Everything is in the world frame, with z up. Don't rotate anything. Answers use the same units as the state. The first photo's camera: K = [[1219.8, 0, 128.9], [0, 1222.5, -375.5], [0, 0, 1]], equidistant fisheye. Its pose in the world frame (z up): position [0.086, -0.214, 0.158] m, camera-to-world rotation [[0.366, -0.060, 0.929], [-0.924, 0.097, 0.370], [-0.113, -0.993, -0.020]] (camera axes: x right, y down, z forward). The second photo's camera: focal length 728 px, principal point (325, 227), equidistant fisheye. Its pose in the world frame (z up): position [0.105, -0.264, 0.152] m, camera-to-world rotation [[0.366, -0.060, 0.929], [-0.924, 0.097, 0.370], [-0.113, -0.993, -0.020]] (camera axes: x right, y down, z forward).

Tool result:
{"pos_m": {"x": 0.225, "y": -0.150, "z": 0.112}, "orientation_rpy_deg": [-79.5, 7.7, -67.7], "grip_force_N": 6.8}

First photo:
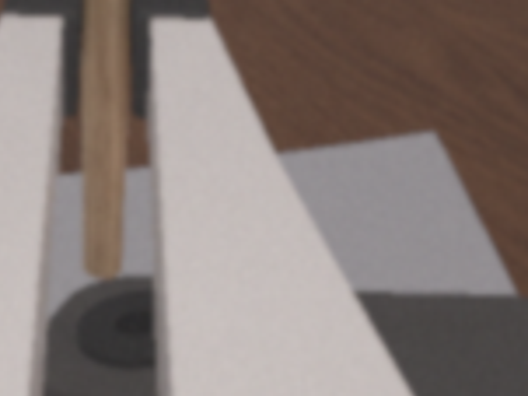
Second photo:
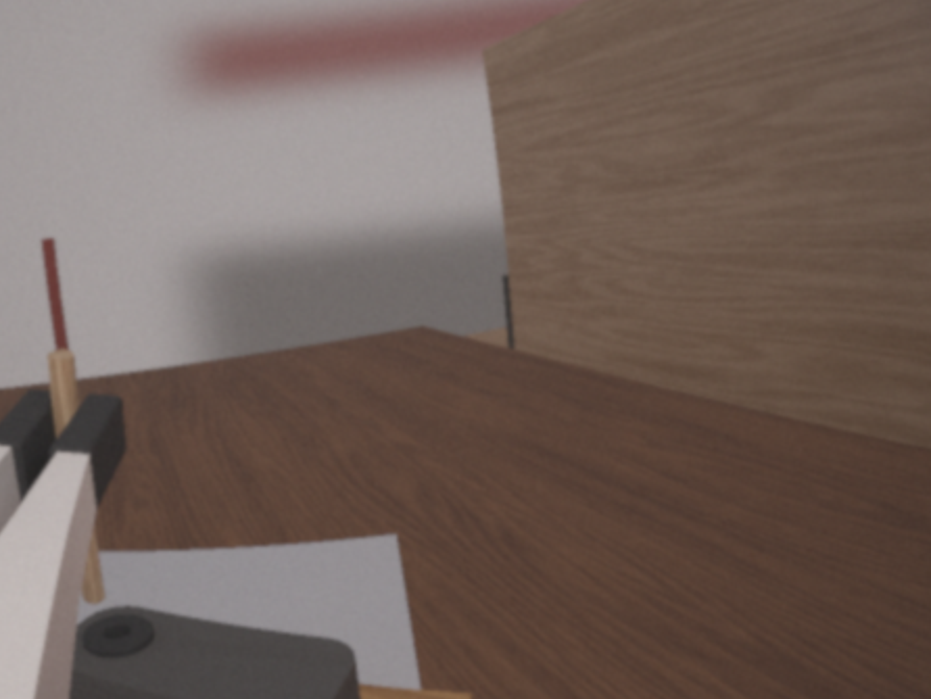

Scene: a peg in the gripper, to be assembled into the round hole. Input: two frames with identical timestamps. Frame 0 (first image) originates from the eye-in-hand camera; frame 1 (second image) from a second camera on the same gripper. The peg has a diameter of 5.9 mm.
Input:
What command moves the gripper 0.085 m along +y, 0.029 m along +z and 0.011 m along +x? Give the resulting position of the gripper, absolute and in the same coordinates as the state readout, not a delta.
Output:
{"x": 0.236, "y": -0.065, "z": 0.141}
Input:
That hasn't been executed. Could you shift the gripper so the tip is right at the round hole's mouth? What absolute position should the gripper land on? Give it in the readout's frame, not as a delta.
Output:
{"x": 0.226, "y": -0.154, "z": 0.102}
